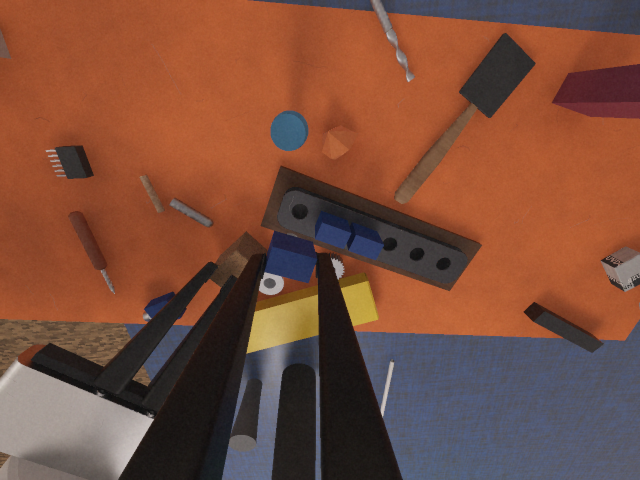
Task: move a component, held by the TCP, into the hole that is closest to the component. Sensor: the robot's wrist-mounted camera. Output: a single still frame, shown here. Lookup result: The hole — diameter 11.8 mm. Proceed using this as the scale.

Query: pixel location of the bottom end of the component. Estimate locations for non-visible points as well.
(289, 241)
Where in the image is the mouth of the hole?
(300, 211)
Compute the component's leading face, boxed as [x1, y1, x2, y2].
[280, 233, 298, 250]
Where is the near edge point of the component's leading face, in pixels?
(290, 233)
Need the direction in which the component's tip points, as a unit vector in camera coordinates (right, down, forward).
[-0.12, -0.33, 0.94]
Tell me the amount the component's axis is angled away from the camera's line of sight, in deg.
20.0
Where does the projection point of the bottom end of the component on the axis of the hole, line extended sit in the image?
(296, 243)
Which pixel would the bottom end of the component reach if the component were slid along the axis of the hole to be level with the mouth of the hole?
(295, 210)
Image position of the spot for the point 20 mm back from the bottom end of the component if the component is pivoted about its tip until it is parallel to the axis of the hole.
(286, 258)
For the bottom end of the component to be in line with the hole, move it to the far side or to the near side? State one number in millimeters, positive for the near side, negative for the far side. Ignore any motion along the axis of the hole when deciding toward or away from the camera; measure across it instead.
-1
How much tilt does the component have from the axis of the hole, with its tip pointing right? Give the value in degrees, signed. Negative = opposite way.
-4.4
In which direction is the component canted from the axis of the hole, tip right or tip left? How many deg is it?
4.4° left
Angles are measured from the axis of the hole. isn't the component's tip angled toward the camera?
no
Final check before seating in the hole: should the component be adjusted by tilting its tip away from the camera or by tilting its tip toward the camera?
It should be adjusted by tilting its tip 6.4° toward the camera.
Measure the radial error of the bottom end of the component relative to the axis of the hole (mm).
4
